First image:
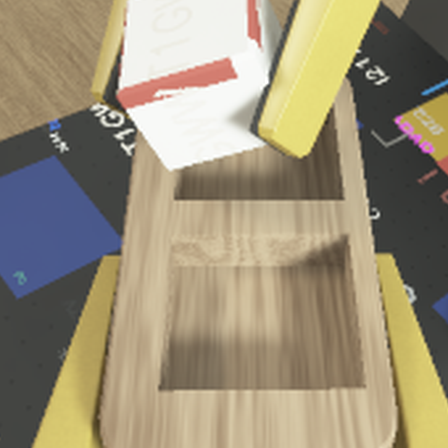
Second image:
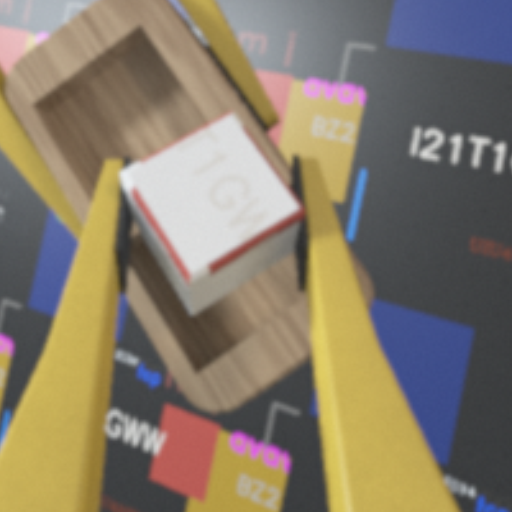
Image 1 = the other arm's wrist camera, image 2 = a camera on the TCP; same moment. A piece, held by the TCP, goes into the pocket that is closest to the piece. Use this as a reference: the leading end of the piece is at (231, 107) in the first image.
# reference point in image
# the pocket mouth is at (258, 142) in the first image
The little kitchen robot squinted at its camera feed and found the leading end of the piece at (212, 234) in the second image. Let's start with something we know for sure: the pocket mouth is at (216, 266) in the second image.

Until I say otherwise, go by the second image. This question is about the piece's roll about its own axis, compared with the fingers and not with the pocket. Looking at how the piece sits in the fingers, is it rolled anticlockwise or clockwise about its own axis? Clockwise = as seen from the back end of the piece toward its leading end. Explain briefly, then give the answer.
Across its leading end, its midline runs from (164, 262) to (258, 206)
Square in the fingers, that would run from (156, 234) to (268, 233)
So it's rolled about 32° anticlockwise
Answer: anticlockwise
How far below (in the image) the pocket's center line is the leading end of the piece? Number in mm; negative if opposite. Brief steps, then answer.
Leading end at (212, 234), pocket at (216, 266)
Gap along the axis ≈ 11.7 mm
Pushed straight in, it lands at (225, 238)
Its miss has a component of 27.5 px toward the top of the picture
Scale that way ≈ 4.89 px/mm
Offset = 27.5 / 4.89 = 5.6 mm
Answer: -5.6
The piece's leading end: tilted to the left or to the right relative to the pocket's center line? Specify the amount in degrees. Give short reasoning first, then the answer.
Leading end at (212, 234)
20 mm back along its center line: (212, 192)
If it were straight, that would be at (184, 225)
The difference has a component of 25.4 px to the right
At about 5.6 px/mm, that's 25.4 / 5.6 = 4.5 mm
Its back end leans asin(4.5 / 20) = 13° that way, so its leading end points to the left
Answer: left, 13 degrees
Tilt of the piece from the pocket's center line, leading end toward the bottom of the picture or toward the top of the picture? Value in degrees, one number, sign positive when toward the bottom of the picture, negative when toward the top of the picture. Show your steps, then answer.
Leading end at (212, 234)
20 mm back along its center line: (212, 192)
If it were straight, that would be at (184, 225)
The difference has a component of 33.1 px toward the top of the picture
At about 5.81 px/mm, that's 33.1 / 5.81 = 5.7 mm
Its back end leans asin(5.7 / 20) = 17° that way, so its leading end points toward the bottom of the picture
Answer: 17
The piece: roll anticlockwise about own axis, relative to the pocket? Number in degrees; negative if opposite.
0
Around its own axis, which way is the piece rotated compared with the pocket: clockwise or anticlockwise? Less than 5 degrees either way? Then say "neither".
neither
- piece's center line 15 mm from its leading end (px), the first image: (199, 50)
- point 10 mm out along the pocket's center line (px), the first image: (258, 102)
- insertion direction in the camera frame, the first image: [-0.01, 0.70, 0.71]
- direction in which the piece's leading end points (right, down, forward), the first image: [0.34, 0.58, 0.74]
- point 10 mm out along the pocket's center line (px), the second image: (204, 264)
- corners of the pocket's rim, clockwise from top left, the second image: (118, 247), (235, 162), (320, 286), (195, 374)
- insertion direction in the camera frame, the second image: [0.22, 0.22, 0.95]
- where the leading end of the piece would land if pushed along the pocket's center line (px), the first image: (232, 154)
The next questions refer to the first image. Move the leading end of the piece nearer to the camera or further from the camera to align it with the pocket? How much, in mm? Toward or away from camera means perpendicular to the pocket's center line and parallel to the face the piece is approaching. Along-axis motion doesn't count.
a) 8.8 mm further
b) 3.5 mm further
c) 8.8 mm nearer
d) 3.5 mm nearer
b
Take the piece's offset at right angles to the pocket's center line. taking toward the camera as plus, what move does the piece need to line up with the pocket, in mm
-3.5 mm
